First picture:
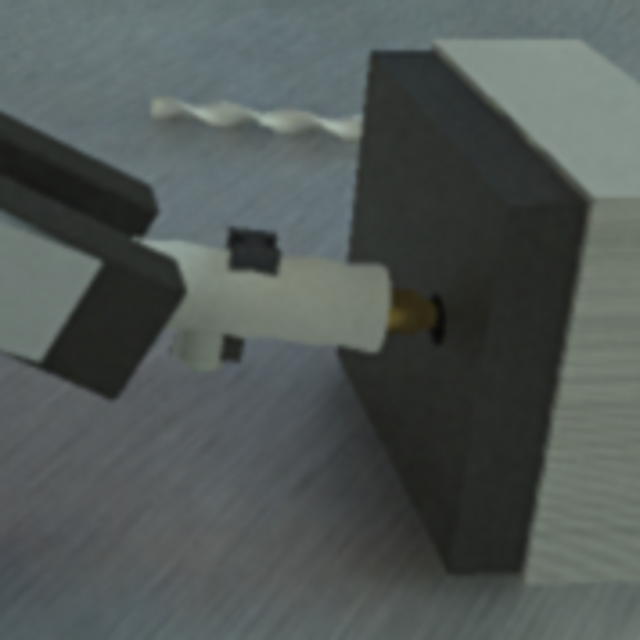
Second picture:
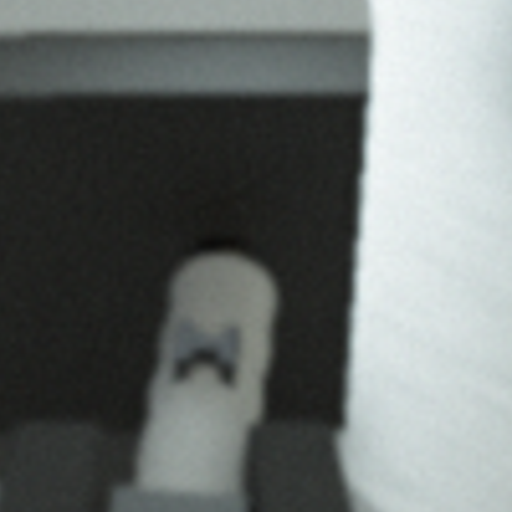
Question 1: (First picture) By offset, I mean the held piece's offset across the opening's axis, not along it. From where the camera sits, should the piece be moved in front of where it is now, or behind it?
behind

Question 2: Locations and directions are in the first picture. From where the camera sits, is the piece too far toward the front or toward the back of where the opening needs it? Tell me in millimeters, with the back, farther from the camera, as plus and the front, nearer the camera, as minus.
-1.3 mm

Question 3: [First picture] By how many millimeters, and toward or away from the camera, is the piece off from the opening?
1.3 mm toward the camera.

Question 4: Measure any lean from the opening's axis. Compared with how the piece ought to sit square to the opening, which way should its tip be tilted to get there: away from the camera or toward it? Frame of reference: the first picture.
Away from the camera

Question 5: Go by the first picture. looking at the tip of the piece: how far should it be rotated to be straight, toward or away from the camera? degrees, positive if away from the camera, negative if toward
+3°

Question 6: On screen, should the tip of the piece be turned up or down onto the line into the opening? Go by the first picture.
up
